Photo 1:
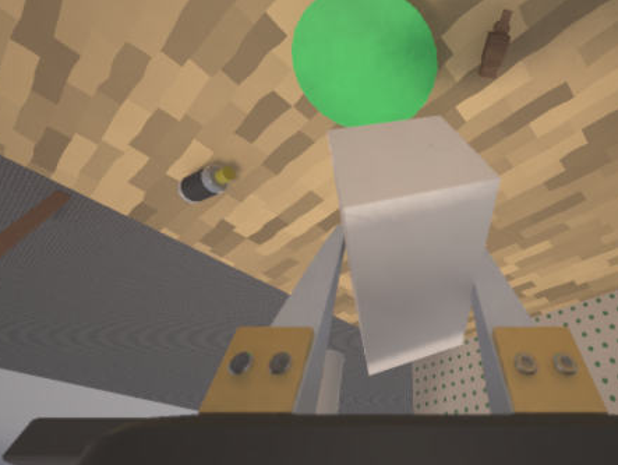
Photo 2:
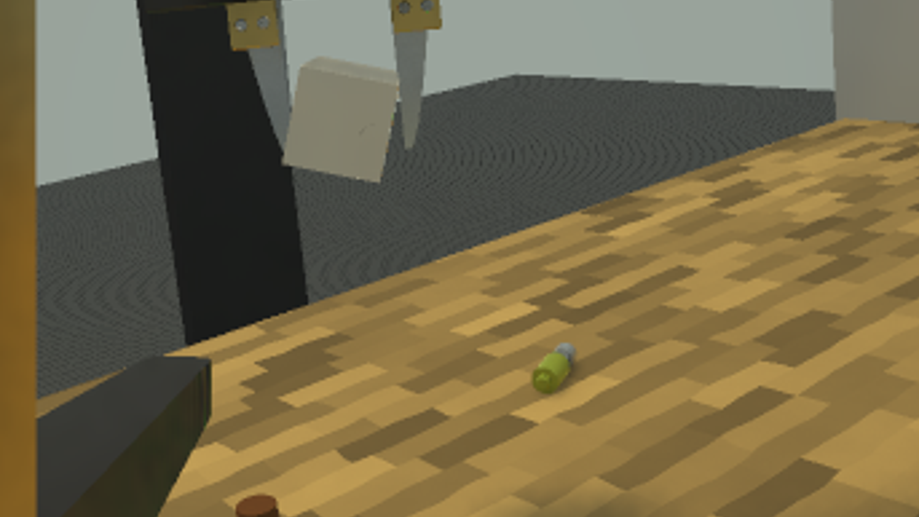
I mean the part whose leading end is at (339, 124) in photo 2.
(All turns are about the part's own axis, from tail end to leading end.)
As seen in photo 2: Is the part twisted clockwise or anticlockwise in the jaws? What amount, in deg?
Clockwise, 17 degrees

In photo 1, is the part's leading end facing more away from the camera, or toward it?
Away

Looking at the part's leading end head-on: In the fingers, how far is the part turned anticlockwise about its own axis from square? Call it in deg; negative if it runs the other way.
-17

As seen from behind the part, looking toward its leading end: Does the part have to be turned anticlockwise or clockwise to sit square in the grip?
Clockwise
